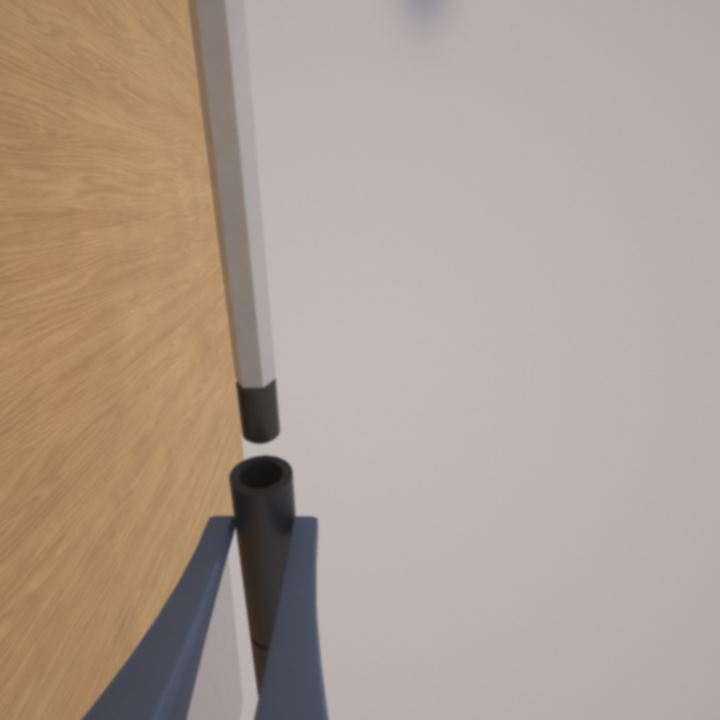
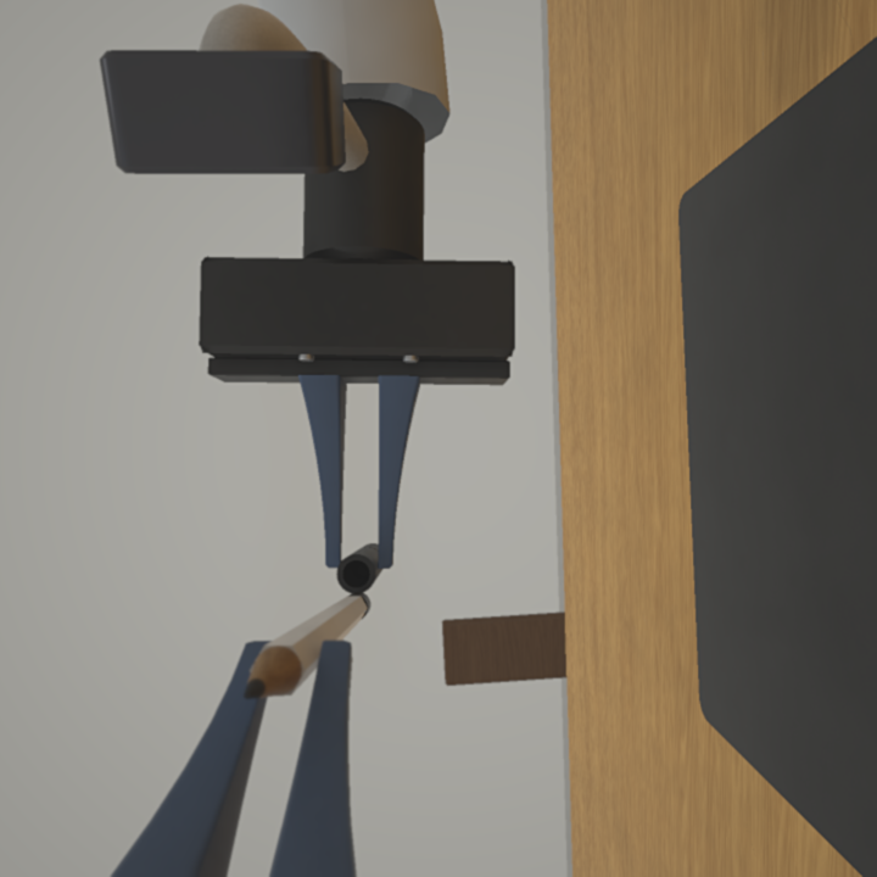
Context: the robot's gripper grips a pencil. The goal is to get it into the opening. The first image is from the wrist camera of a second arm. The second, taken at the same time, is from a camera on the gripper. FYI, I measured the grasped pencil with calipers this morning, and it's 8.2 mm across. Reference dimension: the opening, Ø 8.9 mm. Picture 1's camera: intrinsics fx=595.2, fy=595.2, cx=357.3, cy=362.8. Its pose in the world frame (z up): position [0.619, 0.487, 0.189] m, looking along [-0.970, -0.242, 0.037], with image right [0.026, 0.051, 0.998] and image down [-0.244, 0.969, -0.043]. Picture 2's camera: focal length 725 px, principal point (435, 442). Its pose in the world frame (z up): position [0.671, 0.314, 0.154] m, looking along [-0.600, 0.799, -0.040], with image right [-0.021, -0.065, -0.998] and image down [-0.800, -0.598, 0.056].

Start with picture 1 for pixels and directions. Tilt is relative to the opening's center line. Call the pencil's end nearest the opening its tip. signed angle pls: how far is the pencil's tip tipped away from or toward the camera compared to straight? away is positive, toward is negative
+3.1°
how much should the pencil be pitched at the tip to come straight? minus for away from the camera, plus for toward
+3.1°
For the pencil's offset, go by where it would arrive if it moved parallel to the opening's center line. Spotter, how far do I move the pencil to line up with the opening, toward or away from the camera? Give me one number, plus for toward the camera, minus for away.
+9.4 mm
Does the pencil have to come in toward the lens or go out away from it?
in
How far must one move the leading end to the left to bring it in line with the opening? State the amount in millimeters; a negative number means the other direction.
0.9
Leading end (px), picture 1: (261, 435)
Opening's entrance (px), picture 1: (261, 474)
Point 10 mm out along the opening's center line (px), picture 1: (257, 433)
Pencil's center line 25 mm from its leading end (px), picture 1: (250, 332)
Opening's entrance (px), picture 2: (356, 574)
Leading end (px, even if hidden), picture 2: (358, 604)
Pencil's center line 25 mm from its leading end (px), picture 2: (350, 611)
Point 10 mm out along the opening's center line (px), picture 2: (353, 576)
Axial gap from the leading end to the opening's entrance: 3.0 mm
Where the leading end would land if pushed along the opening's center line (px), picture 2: (359, 603)
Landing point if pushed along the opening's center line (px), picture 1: (262, 446)
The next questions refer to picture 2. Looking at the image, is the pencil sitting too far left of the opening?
No
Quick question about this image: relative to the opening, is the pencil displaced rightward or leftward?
It's displaced rightward.
